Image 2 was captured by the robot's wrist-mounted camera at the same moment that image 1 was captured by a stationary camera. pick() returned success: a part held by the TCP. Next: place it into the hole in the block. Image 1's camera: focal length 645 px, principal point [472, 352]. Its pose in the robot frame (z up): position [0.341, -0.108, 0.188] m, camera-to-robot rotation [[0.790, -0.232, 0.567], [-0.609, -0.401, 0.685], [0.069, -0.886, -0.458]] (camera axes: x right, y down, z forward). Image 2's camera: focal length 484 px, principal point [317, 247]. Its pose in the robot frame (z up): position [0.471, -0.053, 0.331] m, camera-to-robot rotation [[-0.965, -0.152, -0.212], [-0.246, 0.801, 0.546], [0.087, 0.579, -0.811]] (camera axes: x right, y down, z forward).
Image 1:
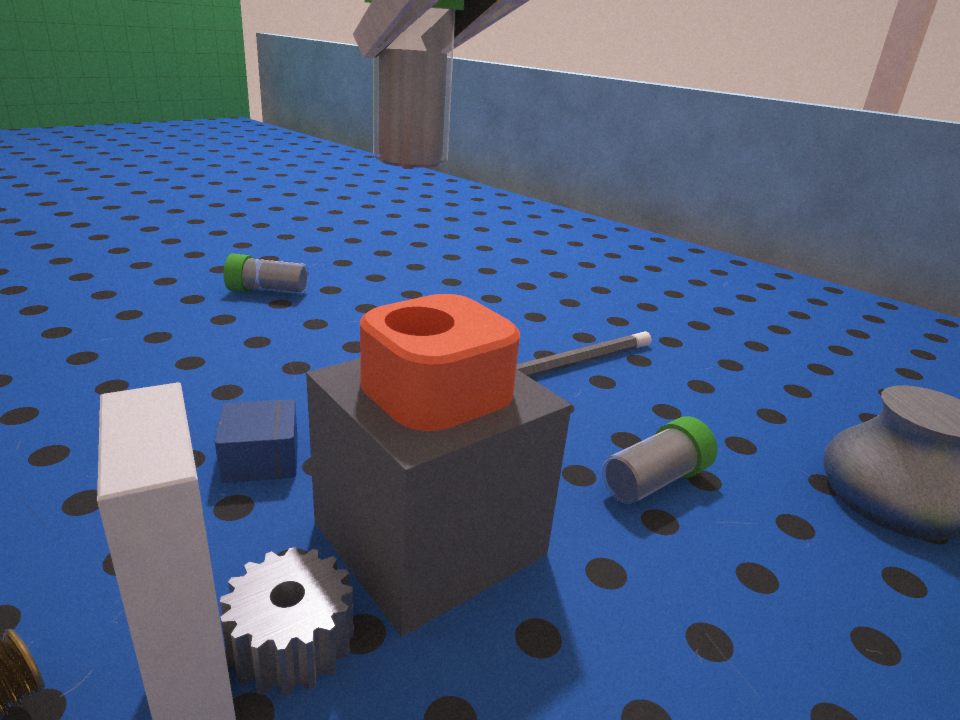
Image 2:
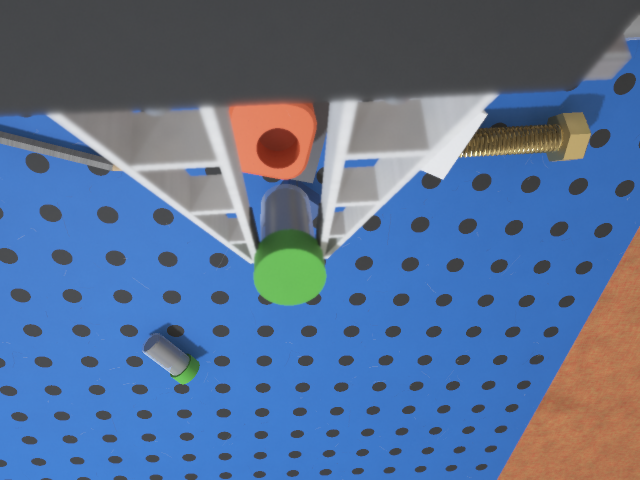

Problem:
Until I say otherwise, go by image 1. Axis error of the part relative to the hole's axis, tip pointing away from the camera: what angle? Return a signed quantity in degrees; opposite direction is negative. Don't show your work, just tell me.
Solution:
0.0
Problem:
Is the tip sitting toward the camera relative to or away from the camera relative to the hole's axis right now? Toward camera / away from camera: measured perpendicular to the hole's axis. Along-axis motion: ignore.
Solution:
Away
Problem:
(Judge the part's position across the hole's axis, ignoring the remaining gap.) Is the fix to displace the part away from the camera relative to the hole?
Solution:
No
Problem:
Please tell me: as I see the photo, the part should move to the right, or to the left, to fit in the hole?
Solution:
To the right
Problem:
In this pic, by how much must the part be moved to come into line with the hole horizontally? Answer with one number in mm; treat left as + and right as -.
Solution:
-4.1 mm
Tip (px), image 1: [410, 160]
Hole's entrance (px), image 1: [419, 320]
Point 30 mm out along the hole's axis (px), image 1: [423, 228]
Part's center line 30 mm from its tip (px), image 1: [413, 43]
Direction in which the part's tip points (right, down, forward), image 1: [-0.07, 0.89, 0.46]
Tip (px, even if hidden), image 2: [285, 204]
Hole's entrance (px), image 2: [278, 148]
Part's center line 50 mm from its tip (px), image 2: [290, 277]
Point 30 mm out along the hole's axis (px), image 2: [279, 176]
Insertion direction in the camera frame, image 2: [-0.09, -0.58, 0.81]
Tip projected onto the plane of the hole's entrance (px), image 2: [282, 155]
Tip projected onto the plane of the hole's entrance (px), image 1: [406, 318]
